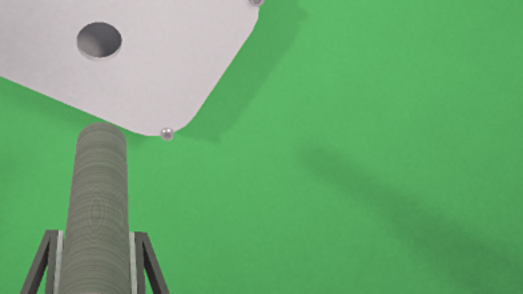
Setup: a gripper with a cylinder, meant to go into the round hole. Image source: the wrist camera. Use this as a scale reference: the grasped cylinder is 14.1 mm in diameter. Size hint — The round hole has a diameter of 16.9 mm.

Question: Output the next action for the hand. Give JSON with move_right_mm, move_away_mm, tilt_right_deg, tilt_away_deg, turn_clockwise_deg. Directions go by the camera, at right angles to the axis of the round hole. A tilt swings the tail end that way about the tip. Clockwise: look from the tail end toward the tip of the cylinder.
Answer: {"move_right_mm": -1.8, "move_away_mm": -0.1, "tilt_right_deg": 1, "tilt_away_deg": 8, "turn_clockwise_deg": 0}

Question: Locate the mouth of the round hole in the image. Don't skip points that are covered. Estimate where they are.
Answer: (99, 42)

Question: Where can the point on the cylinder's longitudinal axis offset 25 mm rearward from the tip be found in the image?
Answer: (98, 200)

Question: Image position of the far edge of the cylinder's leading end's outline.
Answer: (101, 156)

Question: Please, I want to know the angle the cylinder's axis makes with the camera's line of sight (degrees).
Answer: 33

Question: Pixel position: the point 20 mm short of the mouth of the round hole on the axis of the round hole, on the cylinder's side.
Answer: (98, 73)

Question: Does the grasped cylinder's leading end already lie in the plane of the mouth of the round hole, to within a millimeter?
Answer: no

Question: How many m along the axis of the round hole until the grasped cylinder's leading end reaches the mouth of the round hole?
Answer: 0.0522 m

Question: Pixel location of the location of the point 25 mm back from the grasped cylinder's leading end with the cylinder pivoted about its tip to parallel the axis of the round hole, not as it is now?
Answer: (100, 212)

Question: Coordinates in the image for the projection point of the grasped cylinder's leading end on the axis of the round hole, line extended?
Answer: (95, 140)

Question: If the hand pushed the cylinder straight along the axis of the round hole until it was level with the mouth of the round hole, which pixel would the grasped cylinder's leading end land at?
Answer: (104, 42)
